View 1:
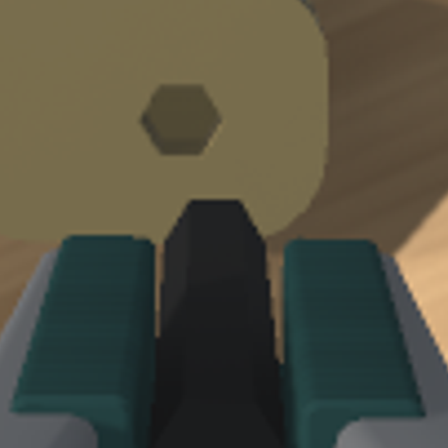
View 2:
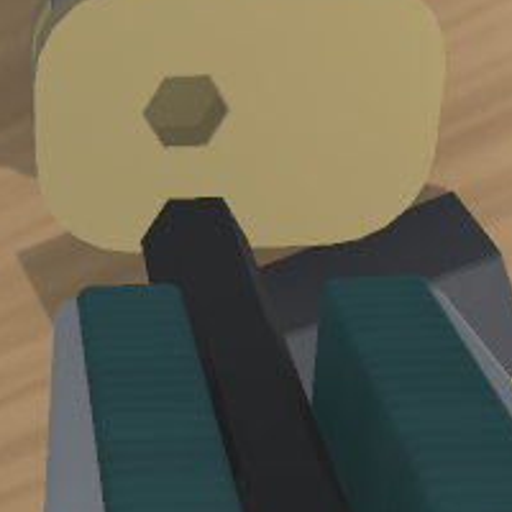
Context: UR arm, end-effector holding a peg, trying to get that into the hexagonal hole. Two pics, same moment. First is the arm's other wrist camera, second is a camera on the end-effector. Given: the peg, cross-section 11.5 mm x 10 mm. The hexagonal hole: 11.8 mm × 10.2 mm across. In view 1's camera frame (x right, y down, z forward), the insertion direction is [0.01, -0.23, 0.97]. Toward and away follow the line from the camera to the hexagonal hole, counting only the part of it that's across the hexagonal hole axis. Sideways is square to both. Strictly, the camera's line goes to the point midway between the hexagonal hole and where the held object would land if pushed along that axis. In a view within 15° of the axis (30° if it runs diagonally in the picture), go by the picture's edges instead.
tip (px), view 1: (214, 241)
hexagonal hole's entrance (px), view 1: (181, 120)
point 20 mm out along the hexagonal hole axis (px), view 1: (176, 164)
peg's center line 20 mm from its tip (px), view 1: (215, 313)
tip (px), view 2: (193, 239)
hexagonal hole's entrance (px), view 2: (185, 112)
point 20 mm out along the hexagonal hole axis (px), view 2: (207, 170)
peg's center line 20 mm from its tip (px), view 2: (221, 333)
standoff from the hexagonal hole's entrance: 42.8 mm
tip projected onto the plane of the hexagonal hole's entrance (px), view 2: (149, 101)
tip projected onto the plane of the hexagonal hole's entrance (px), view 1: (216, 134)
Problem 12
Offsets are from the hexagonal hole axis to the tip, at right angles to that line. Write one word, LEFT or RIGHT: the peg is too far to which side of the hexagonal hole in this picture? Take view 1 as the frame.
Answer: RIGHT
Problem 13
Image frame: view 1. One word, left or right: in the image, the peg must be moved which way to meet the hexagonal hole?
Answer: left
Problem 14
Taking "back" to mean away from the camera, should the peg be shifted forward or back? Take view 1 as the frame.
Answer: forward
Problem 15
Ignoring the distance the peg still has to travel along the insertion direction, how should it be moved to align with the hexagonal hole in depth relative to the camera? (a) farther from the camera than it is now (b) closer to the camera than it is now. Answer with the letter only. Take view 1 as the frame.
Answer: b
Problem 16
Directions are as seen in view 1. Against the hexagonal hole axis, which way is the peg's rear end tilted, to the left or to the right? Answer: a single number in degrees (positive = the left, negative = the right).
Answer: -1
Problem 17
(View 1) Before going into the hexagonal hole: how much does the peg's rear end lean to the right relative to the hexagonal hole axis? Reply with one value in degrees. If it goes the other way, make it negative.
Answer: 1
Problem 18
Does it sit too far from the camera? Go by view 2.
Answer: No.
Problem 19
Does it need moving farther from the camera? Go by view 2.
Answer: Yes.
